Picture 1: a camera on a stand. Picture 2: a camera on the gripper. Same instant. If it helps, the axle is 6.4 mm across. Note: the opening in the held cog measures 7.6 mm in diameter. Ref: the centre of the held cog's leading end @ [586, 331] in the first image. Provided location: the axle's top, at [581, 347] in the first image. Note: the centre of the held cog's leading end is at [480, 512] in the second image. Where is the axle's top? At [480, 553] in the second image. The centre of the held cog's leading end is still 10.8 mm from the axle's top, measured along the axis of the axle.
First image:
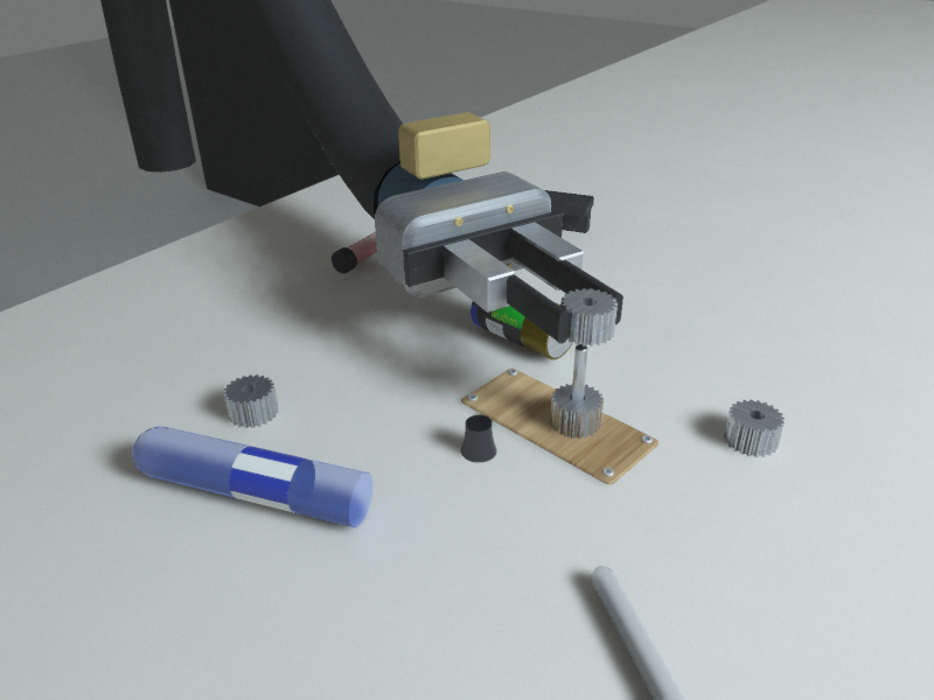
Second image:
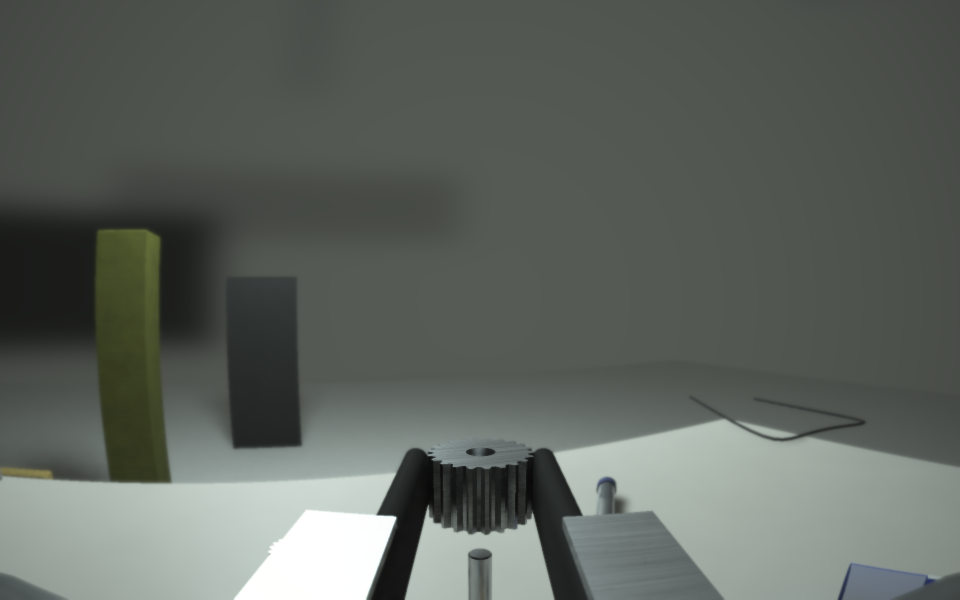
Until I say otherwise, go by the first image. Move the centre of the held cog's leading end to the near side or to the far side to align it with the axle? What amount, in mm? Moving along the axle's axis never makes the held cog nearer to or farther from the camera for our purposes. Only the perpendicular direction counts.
far side, 2.5 mm
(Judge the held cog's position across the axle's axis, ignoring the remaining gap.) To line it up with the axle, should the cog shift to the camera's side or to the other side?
the other side
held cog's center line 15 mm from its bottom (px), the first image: [588, 305]
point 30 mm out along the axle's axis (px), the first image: [585, 295]
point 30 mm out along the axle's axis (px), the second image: [480, 447]
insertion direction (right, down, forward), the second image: [0.00, 1.00, 0.00]
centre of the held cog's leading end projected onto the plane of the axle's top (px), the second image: [480, 547]
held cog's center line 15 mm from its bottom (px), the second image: [480, 459]
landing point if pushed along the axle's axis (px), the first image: [585, 350]
